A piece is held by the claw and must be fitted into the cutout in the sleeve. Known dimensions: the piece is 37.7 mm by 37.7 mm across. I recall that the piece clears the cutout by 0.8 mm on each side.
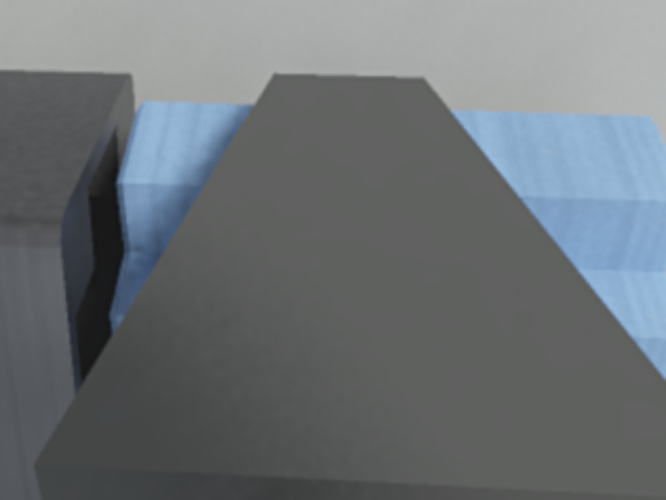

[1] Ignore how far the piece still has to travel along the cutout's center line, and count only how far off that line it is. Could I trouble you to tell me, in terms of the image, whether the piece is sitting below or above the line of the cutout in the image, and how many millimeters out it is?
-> Above, 5 mm

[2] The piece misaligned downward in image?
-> No

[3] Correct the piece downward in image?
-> Yes
